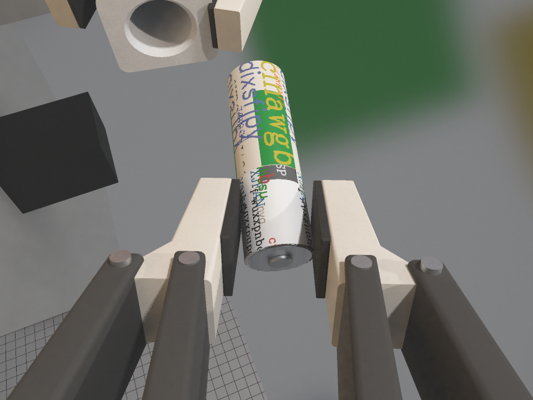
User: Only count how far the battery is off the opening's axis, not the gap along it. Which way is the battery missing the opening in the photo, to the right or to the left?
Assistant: It's missing it to the right.

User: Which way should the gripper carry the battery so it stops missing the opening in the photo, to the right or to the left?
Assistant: It should carry it to the left.

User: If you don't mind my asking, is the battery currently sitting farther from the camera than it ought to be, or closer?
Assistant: farther

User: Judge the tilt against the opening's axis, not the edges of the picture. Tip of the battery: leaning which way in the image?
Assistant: Right

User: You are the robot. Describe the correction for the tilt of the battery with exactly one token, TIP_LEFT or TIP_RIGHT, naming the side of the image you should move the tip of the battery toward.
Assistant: TIP_LEFT

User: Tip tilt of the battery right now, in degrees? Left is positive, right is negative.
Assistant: -5.9°
